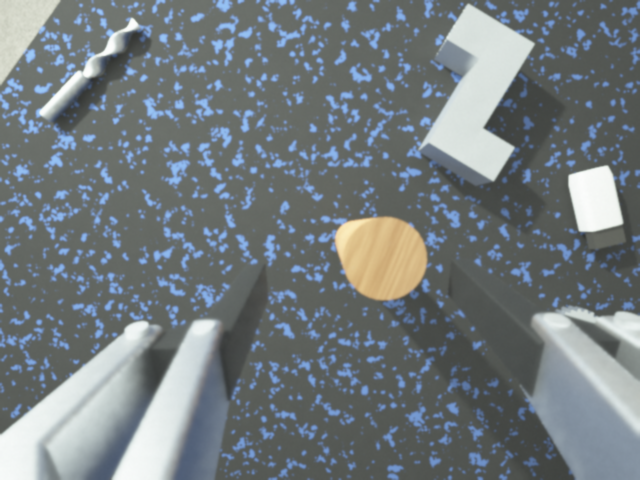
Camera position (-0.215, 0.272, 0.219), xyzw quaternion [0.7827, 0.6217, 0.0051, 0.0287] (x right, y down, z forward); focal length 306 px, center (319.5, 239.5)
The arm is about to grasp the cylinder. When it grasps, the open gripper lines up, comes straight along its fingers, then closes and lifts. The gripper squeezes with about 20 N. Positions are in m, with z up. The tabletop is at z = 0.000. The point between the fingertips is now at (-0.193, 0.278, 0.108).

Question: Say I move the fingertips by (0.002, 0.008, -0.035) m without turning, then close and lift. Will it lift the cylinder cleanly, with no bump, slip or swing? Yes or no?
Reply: Yes

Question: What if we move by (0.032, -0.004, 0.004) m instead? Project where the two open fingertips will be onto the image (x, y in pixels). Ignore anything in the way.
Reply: (273, 371) and (459, 368)

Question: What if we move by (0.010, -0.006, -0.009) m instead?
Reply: (263, 304) and (431, 301)

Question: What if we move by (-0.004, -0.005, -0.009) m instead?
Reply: (257, 269) and (426, 265)

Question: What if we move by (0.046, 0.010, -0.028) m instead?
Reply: (323, 361) and (467, 359)

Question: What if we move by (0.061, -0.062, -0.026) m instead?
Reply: (181, 427) and (322, 425)

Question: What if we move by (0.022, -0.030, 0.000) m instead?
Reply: (204, 355) and (381, 352)

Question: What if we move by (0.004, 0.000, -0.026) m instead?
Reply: (280, 278) and (428, 275)

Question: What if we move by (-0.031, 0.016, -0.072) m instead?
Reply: (305, 203) and (416, 199)
